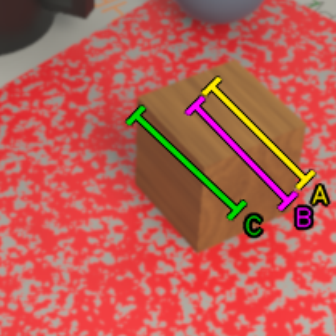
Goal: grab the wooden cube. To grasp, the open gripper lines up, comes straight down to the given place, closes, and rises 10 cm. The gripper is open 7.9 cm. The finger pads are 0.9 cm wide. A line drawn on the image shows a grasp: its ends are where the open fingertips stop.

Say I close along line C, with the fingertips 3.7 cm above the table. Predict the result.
It's held firmly, and lifts cleanly.
